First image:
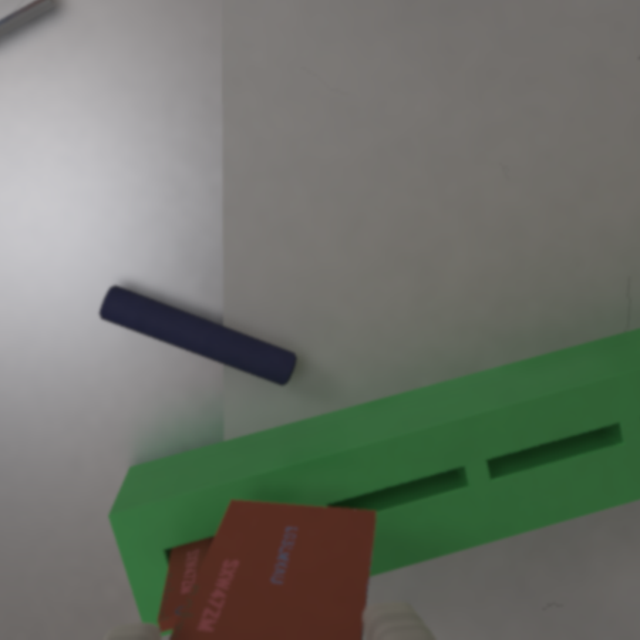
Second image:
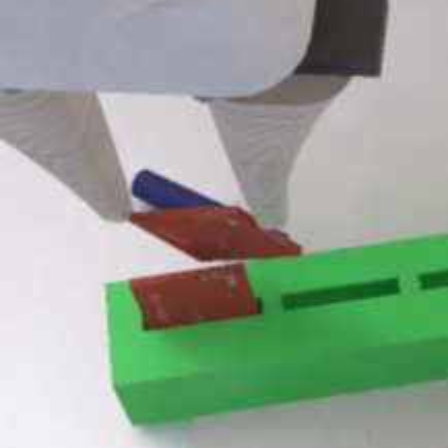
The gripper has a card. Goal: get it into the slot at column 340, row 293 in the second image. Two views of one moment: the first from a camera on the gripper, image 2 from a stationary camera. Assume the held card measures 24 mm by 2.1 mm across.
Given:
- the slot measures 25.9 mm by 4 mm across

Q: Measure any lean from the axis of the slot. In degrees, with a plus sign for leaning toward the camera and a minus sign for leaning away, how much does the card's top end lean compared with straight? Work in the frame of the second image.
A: +5°
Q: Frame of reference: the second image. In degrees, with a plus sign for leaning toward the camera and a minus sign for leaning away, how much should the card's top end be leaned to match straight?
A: -5°
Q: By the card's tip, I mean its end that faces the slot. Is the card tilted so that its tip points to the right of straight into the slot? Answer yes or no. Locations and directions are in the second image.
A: yes
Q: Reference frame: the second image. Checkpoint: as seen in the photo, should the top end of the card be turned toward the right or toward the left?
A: right
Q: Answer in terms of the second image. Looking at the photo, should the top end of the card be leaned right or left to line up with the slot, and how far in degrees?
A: Right, 19°
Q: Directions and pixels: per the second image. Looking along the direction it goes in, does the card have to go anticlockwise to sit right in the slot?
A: Yes
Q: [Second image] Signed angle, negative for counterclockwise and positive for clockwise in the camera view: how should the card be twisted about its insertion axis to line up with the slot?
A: -12°
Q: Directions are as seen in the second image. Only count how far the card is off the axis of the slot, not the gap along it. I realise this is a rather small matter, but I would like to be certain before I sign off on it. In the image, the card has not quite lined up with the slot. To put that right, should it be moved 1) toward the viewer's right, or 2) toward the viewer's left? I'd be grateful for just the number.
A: 1
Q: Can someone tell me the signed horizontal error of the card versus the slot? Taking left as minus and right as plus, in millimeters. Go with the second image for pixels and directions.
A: -15.7 mm
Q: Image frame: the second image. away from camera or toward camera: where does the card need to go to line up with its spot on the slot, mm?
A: toward camera, 10.1 mm
